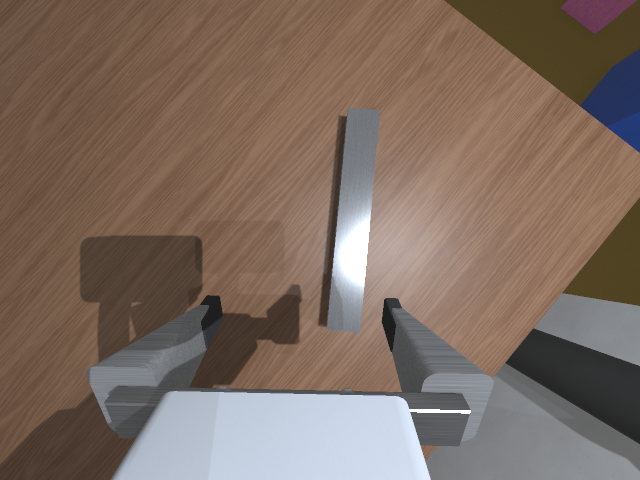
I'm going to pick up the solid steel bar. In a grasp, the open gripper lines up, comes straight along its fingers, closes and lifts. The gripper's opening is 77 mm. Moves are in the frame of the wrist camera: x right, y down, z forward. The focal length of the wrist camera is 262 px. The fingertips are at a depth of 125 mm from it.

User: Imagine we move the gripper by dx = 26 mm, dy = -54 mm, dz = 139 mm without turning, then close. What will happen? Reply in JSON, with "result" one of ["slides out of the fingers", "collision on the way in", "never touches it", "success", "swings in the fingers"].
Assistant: {"result": "success"}

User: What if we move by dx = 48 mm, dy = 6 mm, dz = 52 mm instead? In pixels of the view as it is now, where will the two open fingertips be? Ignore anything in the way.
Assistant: (320, 296) and (434, 298)

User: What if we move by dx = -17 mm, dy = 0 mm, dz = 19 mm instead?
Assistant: (205, 298) and (344, 301)

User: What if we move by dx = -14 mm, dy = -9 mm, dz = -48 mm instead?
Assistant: (113, 320) and (372, 324)

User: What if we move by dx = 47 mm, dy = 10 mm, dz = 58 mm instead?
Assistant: (319, 300) and (430, 302)
